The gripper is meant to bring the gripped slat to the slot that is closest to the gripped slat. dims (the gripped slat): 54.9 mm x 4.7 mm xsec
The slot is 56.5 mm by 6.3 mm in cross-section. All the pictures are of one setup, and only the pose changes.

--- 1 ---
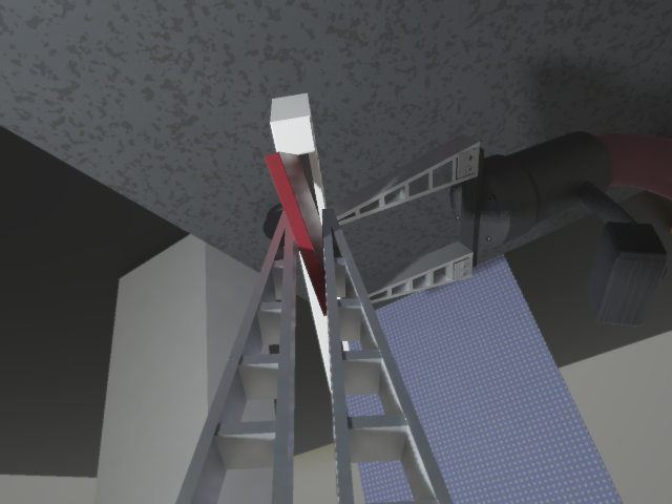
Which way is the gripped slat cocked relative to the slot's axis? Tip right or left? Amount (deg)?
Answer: Right, 2°
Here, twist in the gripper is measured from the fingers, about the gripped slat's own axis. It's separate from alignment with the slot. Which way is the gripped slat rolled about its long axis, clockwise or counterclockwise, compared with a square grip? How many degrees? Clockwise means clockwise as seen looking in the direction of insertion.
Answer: Counterclockwise, 17°
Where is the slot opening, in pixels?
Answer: [311, 202]

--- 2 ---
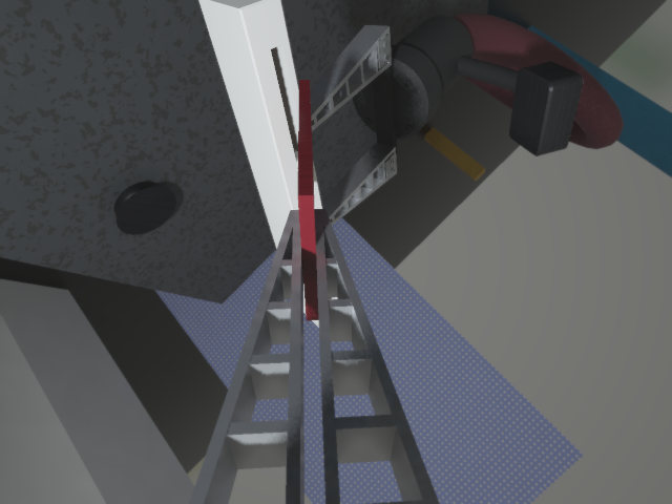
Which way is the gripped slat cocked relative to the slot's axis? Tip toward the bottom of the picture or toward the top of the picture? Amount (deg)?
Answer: Up, 22°
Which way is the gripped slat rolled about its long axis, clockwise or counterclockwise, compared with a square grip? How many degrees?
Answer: 0°
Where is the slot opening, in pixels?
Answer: [290, 108]
